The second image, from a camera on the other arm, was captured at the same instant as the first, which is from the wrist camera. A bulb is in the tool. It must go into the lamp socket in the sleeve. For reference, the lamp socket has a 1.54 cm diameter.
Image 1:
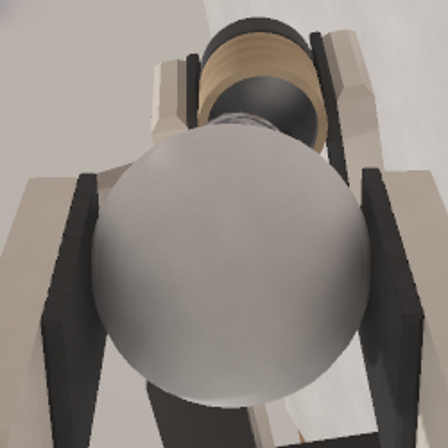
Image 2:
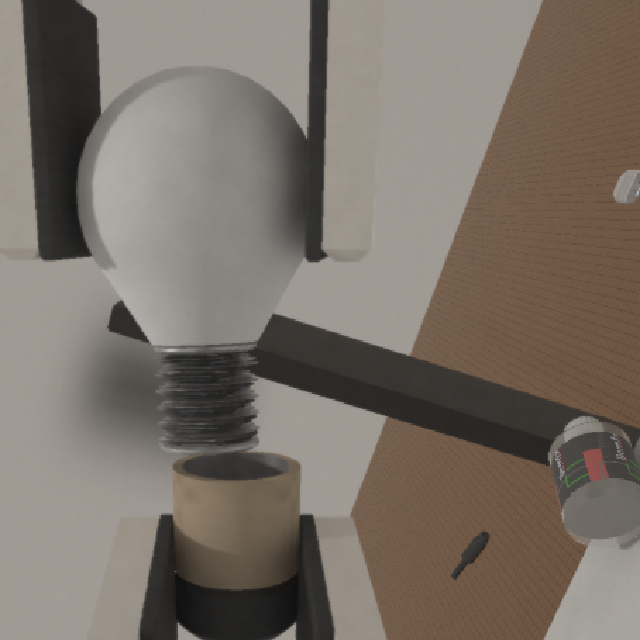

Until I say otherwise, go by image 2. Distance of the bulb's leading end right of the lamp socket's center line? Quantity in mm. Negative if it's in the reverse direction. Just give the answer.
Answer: -3.7
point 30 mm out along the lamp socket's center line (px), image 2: x=236, y=241
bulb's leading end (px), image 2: x=210, y=446
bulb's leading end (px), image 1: x=240, y=158
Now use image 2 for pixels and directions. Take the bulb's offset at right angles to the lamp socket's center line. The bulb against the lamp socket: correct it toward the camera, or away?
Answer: away
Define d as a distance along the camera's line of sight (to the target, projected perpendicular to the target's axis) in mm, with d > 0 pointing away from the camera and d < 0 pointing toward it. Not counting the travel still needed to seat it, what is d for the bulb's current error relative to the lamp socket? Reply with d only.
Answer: -2.4
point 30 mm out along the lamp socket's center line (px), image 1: x=272, y=232
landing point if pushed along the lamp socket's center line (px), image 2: x=210, y=469
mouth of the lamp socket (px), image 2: x=236, y=465
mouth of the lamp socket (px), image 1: x=262, y=128
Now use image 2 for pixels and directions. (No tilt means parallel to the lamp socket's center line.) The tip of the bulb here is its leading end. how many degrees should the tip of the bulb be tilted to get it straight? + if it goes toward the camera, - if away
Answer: -4°
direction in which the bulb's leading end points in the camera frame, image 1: [0.05, -0.35, 0.94]
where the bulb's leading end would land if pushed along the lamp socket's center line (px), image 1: x=239, y=148
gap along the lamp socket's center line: 3.2 mm
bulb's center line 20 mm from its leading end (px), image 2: x=203, y=295
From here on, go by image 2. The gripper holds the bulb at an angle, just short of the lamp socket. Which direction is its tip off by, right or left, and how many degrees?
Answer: Right, 2 degrees
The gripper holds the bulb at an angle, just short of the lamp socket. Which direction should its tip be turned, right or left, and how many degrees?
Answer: Left, 2 degrees
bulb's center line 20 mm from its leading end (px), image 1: x=234, y=218
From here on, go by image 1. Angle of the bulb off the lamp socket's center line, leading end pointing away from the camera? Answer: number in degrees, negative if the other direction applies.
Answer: 4
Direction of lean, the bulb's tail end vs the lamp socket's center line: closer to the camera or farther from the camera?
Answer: closer
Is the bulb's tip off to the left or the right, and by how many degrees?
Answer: The right, 3°
